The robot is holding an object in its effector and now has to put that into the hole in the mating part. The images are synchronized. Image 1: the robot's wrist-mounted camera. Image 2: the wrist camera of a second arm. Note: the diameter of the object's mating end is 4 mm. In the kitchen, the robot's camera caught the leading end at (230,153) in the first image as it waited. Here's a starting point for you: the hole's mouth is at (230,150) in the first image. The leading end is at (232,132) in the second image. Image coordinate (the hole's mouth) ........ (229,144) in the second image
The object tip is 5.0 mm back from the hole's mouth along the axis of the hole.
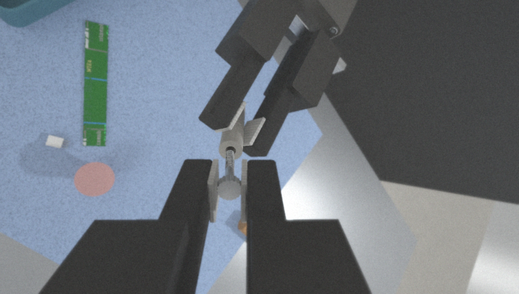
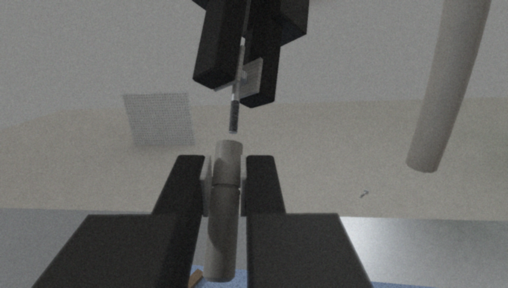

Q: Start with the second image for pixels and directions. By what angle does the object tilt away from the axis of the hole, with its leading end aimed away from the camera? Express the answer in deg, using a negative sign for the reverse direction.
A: 6
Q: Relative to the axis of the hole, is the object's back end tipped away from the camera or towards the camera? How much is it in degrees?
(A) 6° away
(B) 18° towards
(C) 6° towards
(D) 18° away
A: C
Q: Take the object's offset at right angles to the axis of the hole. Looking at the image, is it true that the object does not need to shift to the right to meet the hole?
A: Yes
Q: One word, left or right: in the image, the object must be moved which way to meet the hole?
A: left
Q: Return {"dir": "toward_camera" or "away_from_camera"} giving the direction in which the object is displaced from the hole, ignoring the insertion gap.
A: {"dir": "toward_camera"}
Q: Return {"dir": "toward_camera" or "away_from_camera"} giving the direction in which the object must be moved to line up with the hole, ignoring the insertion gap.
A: {"dir": "away_from_camera"}
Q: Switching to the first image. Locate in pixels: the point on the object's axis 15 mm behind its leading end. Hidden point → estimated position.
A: (229,171)
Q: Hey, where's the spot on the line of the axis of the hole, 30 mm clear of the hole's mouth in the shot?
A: (224,193)
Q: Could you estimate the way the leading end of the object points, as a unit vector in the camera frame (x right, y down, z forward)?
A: [-0.09, -0.48, 0.87]
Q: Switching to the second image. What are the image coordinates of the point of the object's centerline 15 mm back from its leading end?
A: (235,100)
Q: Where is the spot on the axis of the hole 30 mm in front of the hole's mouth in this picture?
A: (234,85)
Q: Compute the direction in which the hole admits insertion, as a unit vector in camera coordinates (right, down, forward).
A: [-0.04, 0.93, -0.35]
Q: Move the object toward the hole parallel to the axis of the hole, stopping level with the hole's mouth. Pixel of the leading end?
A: (232,143)
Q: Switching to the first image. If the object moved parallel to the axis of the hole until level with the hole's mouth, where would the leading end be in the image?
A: (230,147)
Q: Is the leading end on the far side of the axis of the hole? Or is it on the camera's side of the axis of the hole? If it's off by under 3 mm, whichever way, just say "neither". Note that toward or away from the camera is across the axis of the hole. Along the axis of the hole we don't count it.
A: neither
